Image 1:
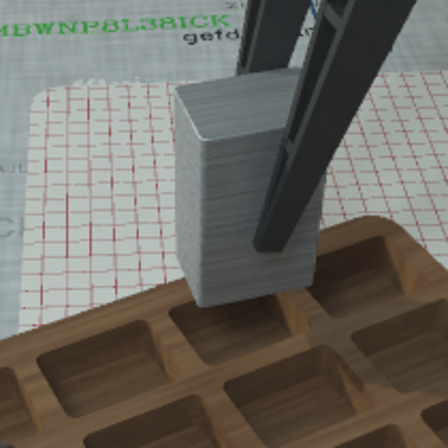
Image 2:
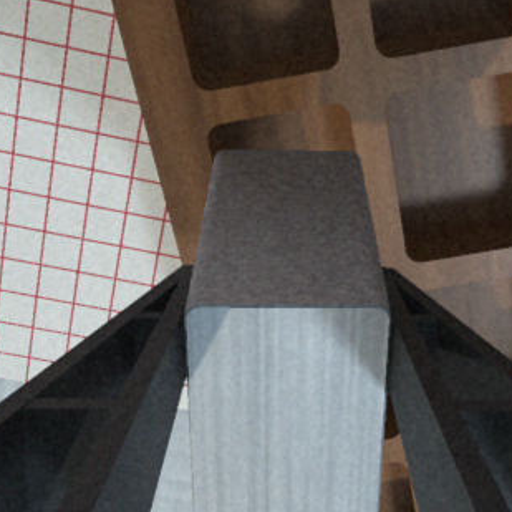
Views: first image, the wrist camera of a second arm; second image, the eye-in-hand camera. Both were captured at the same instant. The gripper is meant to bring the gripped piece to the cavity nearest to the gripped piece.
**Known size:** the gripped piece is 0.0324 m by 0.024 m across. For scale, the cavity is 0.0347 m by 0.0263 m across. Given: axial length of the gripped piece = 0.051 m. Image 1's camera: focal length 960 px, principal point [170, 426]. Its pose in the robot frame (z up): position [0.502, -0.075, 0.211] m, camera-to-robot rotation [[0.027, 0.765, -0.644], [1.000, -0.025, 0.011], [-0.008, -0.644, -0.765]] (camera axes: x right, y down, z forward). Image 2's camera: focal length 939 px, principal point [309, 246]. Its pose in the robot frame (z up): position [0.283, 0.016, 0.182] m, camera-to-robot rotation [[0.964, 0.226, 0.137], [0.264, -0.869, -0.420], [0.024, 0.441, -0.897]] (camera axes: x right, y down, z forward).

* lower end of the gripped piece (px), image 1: [243, 269]
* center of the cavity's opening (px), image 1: [239, 319]

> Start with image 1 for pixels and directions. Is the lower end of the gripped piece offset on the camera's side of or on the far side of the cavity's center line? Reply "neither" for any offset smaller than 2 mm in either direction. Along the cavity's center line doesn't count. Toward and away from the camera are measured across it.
neither

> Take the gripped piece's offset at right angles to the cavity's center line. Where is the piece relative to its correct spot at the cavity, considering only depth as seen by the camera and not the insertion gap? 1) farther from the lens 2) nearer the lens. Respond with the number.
1
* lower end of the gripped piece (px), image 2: [286, 239]
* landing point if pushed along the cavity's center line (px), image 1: [240, 315]

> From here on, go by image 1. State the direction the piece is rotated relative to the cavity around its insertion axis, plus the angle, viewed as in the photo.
clockwise, 11°

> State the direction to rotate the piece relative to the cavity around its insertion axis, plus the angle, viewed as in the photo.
counterclockwise, 11°
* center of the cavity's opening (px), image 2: [293, 201]
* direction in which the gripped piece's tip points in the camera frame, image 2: [-0.02, -0.44, 0.90]
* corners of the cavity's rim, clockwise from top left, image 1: [164, 310], [268, 273], [315, 328], [208, 369]
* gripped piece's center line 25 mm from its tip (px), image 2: [287, 313]
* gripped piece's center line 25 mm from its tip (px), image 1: [247, 193]
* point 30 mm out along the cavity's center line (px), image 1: [245, 235]
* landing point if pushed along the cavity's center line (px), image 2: [286, 198]
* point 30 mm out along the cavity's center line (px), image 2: [294, 276]
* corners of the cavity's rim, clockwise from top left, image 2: [204, 126], [348, 101], [375, 270], [243, 292]
